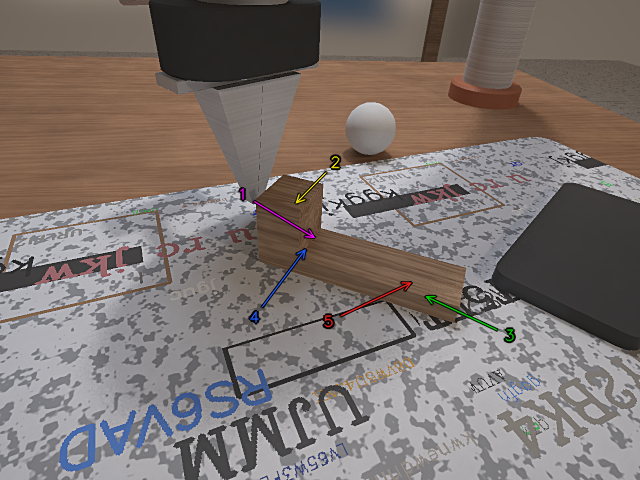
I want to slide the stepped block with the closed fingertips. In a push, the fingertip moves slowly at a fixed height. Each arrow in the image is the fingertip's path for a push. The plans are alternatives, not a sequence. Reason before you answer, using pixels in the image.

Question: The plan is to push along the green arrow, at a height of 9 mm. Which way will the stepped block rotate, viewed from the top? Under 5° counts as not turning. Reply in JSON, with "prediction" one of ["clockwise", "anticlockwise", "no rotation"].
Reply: Center of mass: [333, 245]
Path: [497, 329] to [426, 296]
The line of the push goes through the center of mass.
That leaves almost no lever to turn it.
Answer: {"prediction": "no rotation"}

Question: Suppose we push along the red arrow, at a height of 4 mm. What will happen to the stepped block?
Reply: Center of mass: [333, 245]
Path: [340, 315] to [410, 283]
Looking along the push, its line passes 39 mm right of the center of mass.
Pushing on the right turns it counterclockwise.
Answer: It slides, and turns counterclockwise by about 20° (seen from above).

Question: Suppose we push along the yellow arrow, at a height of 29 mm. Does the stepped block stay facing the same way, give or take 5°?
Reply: Center of mass: [333, 245]
Path: [325, 172] to [296, 202]
Looking along the push, its line passes 29 mm right of the center of mass.
Pushing on the right turns it counterclockwise.
Answer: No.
